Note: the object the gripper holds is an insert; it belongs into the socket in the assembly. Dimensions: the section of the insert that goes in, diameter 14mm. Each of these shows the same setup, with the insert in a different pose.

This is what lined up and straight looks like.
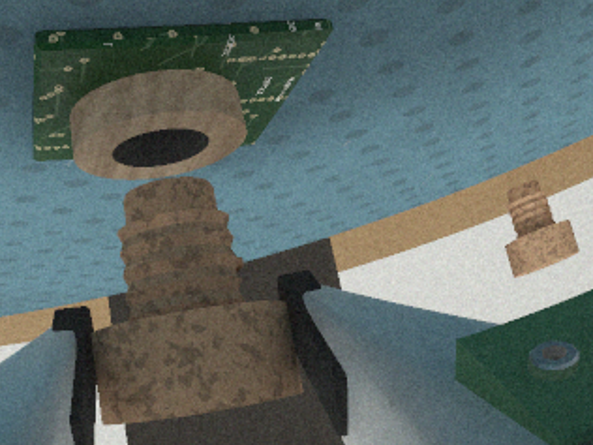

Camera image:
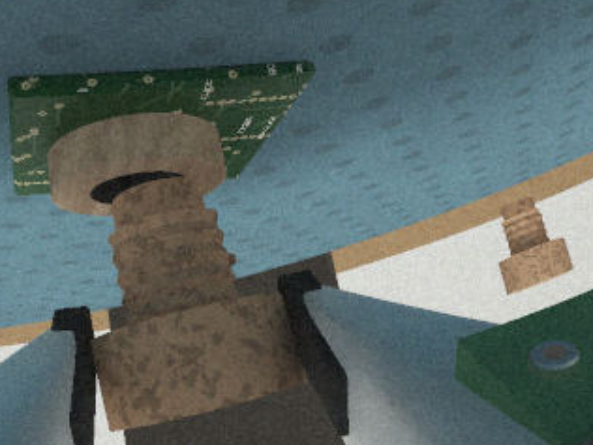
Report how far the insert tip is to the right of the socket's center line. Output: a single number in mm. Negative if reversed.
2.2
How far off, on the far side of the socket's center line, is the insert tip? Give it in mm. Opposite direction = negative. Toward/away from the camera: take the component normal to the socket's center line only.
-1.2
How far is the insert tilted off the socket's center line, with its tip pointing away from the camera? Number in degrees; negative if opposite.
0
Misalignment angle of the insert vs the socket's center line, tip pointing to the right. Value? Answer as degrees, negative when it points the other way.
-5
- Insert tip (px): (154, 194)
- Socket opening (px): (139, 189)
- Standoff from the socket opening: 1.7 mm

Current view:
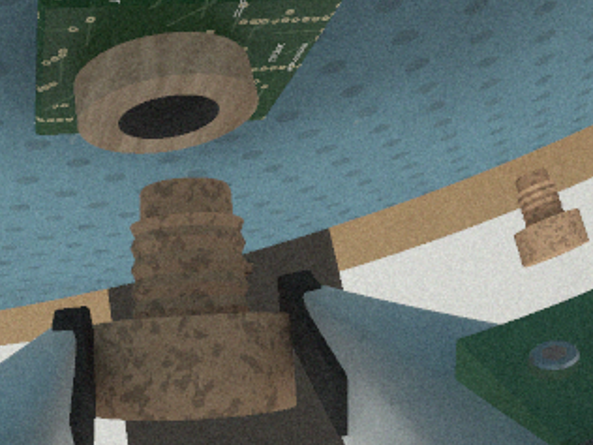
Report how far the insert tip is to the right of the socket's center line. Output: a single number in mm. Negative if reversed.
0.5
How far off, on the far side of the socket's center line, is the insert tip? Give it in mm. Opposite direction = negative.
5.5
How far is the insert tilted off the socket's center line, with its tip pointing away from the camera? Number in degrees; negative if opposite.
-2
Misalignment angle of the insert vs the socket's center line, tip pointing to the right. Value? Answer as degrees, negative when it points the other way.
6
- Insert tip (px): (185, 189)
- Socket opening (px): (169, 118)
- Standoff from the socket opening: 9.9 mm

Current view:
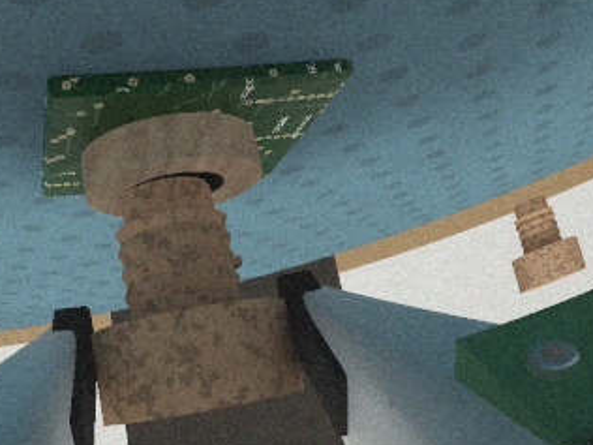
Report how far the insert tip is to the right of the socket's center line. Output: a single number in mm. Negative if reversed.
-1.6
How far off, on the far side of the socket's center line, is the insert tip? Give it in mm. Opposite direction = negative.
-0.2
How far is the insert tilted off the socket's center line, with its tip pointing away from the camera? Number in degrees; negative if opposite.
1
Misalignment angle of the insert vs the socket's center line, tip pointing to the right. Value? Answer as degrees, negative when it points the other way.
-1
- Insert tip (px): (164, 192)
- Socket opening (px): (174, 189)
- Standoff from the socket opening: 0.3 mm

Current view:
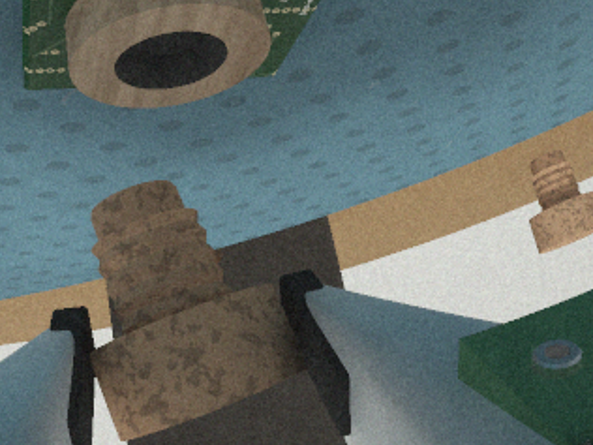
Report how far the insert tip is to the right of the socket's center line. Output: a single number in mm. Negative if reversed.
-8.6
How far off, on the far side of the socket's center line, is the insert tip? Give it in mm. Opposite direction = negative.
19.9
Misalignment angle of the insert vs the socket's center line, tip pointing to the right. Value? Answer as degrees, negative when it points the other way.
-13
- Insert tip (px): (132, 200)
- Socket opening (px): (171, 62)
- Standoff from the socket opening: 12.1 mm

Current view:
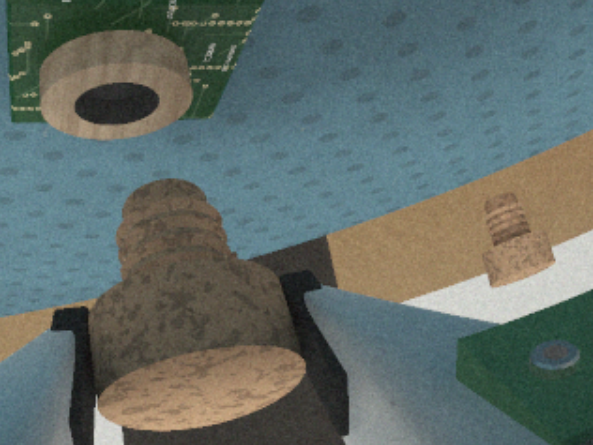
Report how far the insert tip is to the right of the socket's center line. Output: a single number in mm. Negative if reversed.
6.0
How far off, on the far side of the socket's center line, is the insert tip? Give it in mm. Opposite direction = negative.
-1.7
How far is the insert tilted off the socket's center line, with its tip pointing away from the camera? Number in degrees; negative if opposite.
17
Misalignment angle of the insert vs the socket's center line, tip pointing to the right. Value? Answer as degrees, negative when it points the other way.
-3
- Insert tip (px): (163, 205)
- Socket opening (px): (116, 104)
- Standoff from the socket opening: 20.9 mm

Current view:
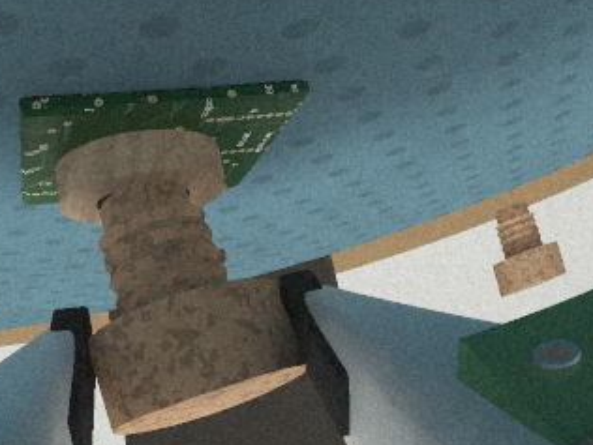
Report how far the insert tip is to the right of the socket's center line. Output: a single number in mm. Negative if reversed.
-0.2
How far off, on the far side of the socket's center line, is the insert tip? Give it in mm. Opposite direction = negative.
-5.1
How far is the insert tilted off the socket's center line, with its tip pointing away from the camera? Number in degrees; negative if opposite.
7
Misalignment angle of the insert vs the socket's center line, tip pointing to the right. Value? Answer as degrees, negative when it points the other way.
-9
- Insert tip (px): (141, 200)
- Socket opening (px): (143, 200)
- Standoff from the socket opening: 1.5 mm

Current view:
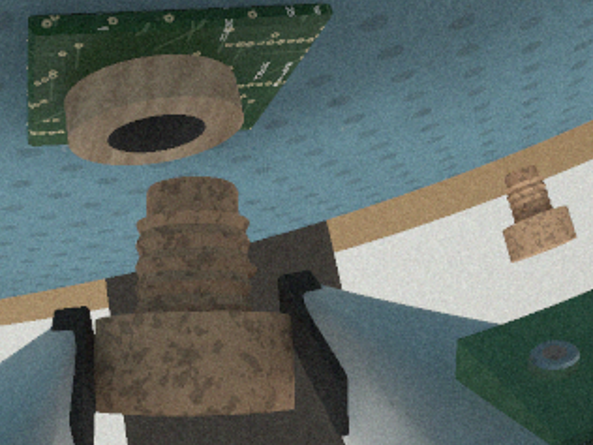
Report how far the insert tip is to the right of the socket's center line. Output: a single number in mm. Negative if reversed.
4.0
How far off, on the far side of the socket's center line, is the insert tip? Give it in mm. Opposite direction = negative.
2.1
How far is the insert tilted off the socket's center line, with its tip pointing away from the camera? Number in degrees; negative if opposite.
1
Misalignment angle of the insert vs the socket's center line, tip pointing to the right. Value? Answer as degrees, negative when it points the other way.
9
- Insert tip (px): (192, 189)
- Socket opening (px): (156, 134)
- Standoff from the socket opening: 9.2 mm
